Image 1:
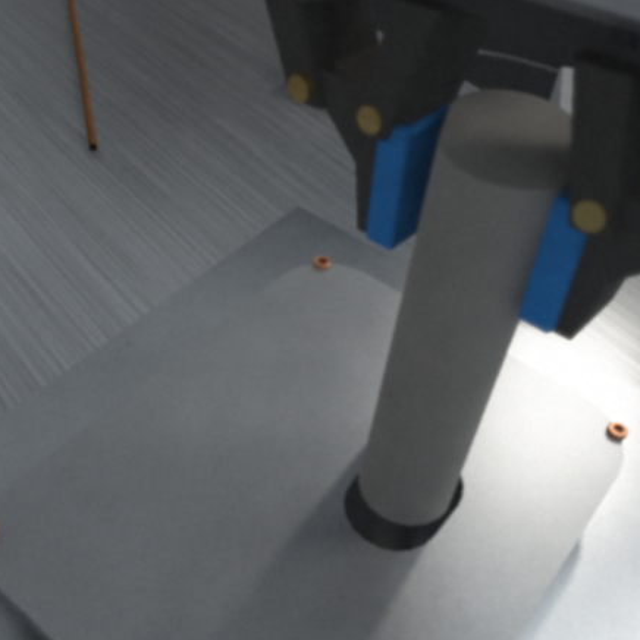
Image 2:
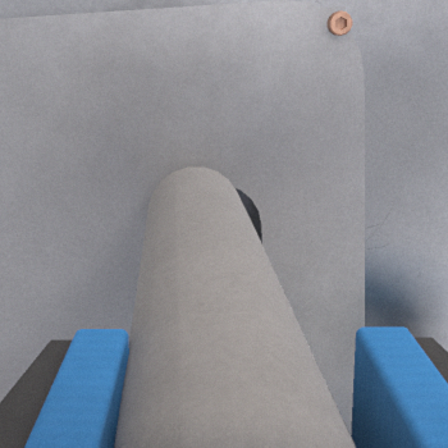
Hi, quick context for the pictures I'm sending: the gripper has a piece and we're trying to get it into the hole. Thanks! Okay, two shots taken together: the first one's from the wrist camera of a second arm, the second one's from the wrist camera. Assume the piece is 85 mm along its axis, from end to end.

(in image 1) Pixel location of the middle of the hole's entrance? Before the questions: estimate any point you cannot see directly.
(404, 493)
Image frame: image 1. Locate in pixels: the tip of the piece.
(409, 469)
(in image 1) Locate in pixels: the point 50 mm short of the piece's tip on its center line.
(459, 305)
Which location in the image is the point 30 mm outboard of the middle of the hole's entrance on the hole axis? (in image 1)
(429, 408)
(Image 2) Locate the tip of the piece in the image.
(203, 228)
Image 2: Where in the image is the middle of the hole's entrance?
(215, 247)
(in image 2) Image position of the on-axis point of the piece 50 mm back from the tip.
(226, 355)
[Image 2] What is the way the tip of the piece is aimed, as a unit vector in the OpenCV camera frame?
[-0.06, -0.17, 0.98]
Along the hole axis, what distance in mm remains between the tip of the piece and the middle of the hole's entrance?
1 mm
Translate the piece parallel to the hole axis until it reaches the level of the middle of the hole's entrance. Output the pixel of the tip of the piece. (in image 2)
(203, 227)
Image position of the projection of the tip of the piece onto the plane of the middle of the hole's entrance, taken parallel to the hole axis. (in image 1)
(408, 472)
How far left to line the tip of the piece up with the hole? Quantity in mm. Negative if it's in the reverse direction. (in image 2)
-2
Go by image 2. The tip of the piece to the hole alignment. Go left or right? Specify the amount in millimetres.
right, 2 mm
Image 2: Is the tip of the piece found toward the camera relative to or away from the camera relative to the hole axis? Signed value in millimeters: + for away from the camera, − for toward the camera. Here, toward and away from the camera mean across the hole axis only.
-5
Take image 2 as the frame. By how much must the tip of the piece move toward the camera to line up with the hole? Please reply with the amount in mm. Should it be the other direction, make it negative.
-5
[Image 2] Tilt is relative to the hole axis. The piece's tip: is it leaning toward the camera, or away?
away
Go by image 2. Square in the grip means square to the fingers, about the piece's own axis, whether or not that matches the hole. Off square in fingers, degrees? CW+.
-25°
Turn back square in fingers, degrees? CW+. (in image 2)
+25°
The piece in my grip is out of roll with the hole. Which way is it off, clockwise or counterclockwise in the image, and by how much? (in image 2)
Counterclockwise, by 22°.
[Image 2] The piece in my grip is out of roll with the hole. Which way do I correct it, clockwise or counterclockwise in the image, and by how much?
Clockwise, by 22°.
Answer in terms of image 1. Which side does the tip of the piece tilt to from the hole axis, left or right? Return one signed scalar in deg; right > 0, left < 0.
-1
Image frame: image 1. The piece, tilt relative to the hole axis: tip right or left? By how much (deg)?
left, 1°
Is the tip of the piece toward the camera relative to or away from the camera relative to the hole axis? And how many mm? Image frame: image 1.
away, 6 mm
